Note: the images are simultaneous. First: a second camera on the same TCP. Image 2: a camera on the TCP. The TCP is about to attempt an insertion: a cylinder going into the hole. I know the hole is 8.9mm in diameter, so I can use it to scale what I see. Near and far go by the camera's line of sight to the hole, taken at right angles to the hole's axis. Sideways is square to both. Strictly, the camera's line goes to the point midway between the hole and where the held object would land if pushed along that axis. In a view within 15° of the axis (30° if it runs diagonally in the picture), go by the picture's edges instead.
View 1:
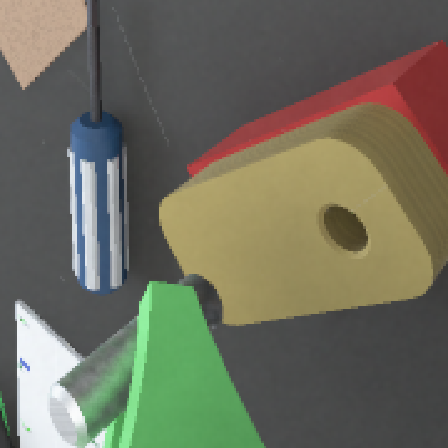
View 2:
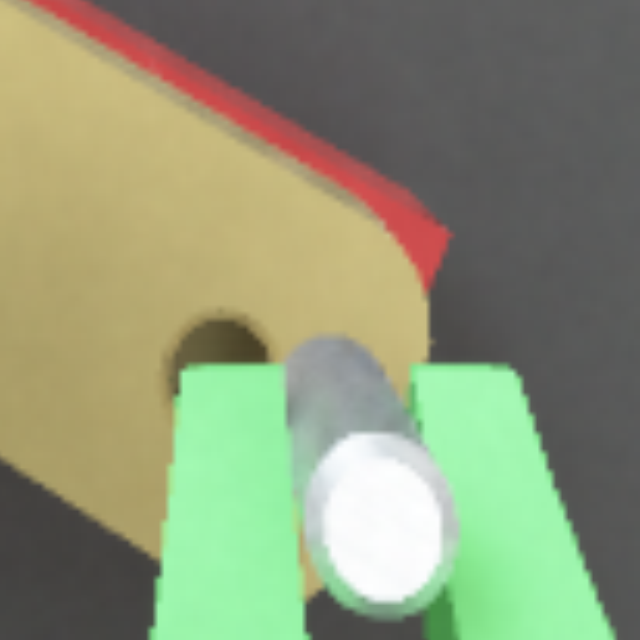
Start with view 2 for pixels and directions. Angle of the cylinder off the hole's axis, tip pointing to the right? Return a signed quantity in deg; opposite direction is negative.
1

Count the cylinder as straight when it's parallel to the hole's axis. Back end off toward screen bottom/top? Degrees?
Toward screen top, 2°

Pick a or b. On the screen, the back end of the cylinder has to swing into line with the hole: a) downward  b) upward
a

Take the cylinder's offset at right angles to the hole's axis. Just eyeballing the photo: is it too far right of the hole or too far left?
It's too far right.

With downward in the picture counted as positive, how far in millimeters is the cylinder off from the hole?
-7 mm

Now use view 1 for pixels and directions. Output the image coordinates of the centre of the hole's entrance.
(343, 231)

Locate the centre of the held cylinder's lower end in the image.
(207, 295)

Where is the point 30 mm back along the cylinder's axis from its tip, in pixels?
(63, 419)

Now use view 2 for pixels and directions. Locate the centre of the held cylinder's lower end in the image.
(331, 401)

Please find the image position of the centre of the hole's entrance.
(222, 382)

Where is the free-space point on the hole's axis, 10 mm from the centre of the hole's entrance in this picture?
(227, 413)

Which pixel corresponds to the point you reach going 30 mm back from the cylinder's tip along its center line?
(382, 527)

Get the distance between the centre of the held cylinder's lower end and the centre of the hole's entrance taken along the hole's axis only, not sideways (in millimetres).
38 mm

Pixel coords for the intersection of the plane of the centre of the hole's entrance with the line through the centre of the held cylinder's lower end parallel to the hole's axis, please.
(287, 287)

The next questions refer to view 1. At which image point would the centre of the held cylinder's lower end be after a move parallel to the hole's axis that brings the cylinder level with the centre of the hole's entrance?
(323, 184)

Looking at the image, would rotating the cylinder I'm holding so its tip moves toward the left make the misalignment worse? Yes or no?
No

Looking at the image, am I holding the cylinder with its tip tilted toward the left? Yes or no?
No
